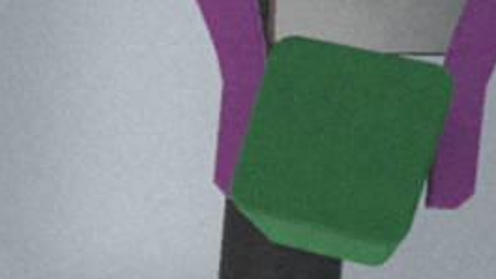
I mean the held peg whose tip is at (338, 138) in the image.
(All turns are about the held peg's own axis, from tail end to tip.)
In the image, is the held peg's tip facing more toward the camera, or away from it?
Toward
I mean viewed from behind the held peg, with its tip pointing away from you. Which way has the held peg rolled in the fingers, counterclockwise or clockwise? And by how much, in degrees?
Counterclockwise, 11 degrees
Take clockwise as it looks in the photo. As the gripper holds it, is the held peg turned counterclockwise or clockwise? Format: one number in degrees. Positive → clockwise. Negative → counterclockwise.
11
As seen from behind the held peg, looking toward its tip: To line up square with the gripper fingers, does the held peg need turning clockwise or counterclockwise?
Clockwise
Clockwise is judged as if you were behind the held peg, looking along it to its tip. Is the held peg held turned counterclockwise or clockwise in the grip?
Counterclockwise
